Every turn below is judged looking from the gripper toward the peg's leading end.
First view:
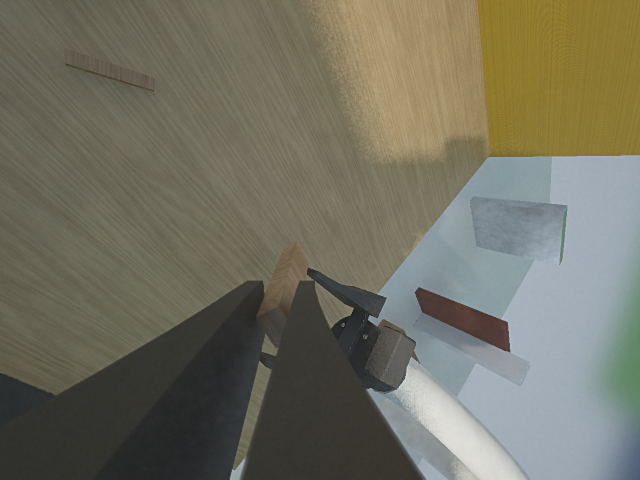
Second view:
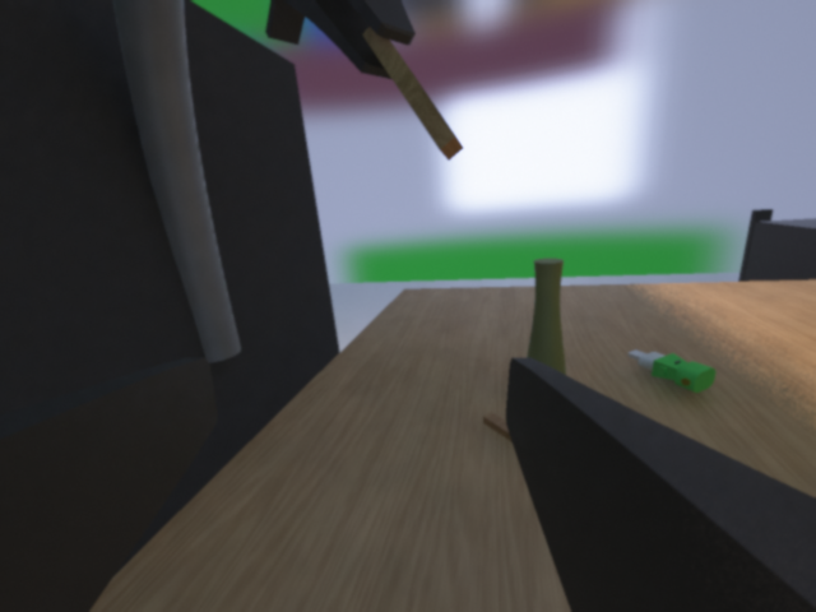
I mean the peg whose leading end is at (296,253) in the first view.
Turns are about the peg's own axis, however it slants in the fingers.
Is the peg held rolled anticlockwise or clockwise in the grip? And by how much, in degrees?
Anticlockwise, 28°
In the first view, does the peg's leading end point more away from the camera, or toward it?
Away
